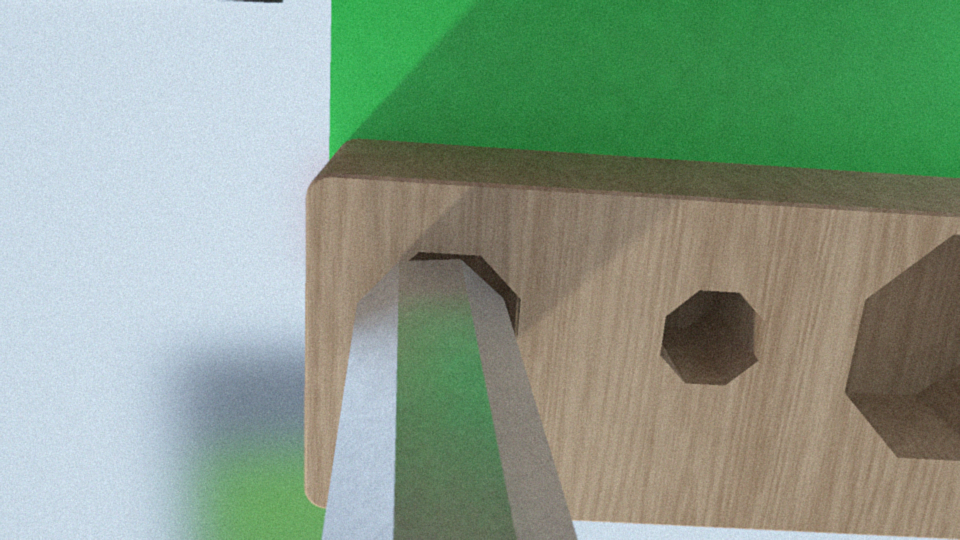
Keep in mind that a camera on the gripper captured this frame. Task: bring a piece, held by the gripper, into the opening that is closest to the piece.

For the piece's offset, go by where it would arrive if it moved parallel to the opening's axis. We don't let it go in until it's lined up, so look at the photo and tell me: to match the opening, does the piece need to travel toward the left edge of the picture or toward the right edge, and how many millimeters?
Toward the right edge, 3.8 mm
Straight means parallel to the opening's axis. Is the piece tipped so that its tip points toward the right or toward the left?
Its tip points toward the left.
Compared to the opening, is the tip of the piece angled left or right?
Left.
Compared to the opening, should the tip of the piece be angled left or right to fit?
Right.
